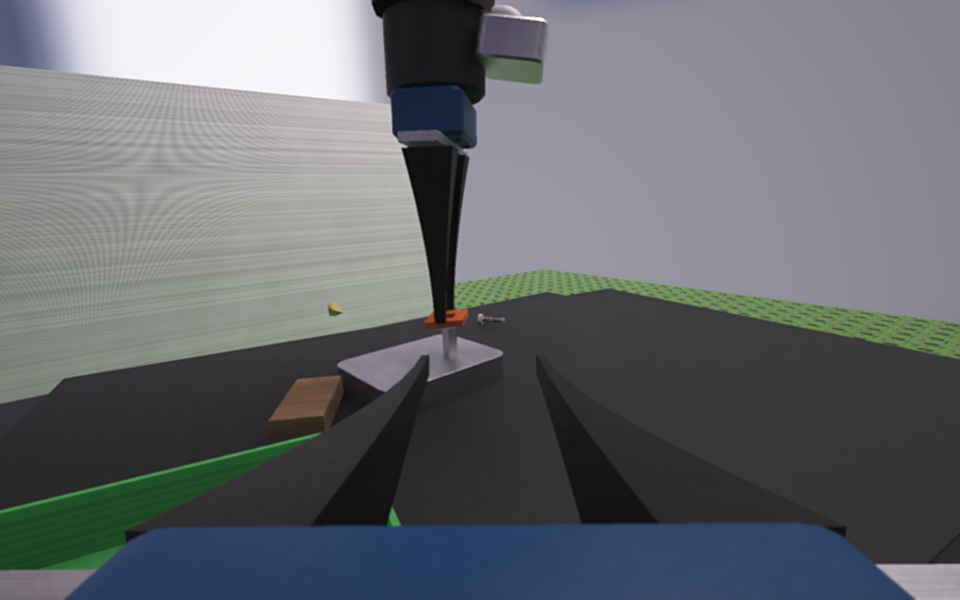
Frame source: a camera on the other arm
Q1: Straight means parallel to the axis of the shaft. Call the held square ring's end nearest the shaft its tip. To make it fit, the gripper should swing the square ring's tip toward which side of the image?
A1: Left
